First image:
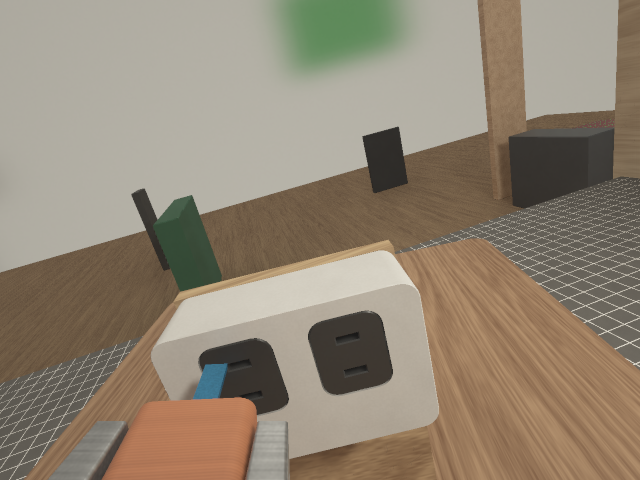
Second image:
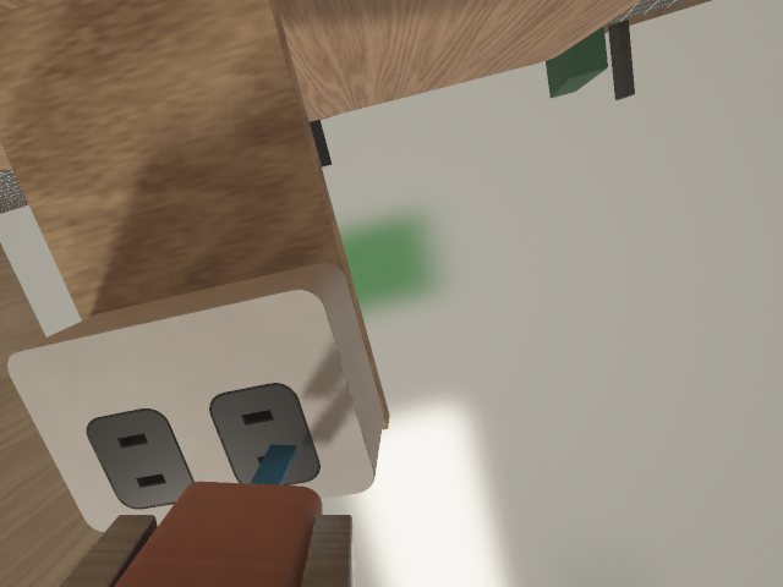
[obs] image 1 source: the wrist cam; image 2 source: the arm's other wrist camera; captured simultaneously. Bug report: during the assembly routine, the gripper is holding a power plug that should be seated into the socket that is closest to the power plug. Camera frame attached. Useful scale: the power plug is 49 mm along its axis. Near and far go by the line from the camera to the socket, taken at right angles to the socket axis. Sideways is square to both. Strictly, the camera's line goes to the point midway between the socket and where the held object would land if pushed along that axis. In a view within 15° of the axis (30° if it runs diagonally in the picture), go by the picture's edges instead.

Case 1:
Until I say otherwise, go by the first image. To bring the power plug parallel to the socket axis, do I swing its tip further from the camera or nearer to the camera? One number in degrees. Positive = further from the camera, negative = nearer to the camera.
0
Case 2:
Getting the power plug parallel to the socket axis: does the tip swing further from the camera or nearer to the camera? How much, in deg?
0°
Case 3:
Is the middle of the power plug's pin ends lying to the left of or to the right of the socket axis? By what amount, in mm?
Left, 8 mm
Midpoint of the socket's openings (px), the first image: (244, 381)
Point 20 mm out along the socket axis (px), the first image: (234, 433)
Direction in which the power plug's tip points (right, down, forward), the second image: [0.06, -0.28, 0.96]
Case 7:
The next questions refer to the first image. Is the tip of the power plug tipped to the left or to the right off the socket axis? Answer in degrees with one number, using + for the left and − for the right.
0
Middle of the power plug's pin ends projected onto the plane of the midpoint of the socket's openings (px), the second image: (292, 454)
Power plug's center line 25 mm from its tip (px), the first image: (197, 457)
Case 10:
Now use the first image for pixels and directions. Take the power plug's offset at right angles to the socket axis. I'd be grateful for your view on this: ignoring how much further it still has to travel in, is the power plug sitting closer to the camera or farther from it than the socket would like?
closer
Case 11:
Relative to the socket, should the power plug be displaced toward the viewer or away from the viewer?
Away from the viewer
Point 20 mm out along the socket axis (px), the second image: (233, 495)
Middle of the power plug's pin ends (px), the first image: (218, 383)
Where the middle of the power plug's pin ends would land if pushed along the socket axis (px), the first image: (222, 370)
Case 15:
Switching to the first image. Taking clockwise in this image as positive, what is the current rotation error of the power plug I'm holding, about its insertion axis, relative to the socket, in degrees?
+14°
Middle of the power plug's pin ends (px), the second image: (286, 468)
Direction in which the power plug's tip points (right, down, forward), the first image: [-0.06, -0.32, 0.95]
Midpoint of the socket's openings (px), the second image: (265, 438)
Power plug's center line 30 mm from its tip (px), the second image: (237, 579)
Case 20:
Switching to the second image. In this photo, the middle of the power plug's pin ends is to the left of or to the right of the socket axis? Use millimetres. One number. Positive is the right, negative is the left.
8
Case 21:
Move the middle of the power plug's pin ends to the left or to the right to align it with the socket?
Left
